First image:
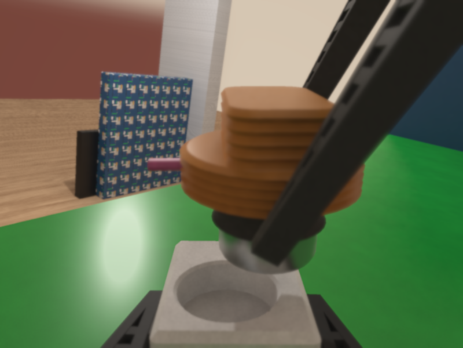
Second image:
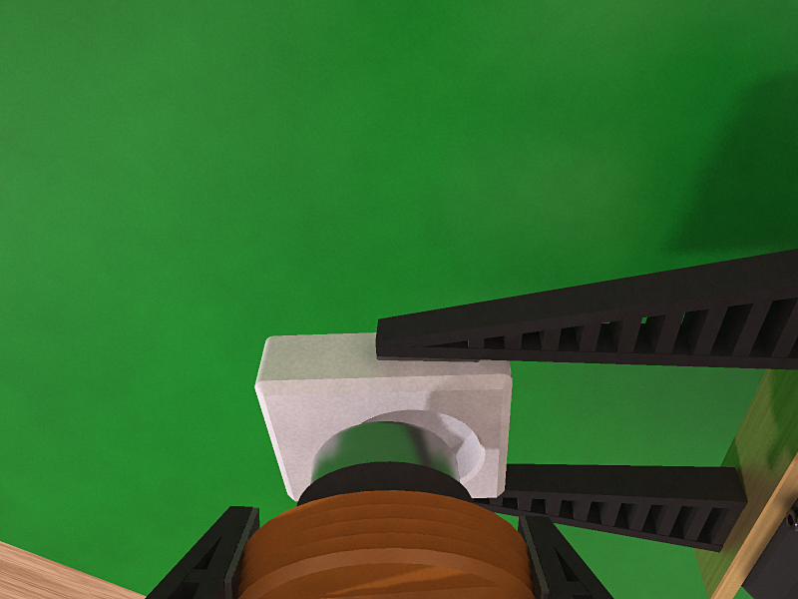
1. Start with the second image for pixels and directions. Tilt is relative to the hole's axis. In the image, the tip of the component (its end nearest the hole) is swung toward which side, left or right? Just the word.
left
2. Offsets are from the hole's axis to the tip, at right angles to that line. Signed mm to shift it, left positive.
-6.3 mm
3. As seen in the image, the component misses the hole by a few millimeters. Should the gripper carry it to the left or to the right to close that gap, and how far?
To the right, 6.3 mm
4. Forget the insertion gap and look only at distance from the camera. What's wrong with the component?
Too close to the camera.
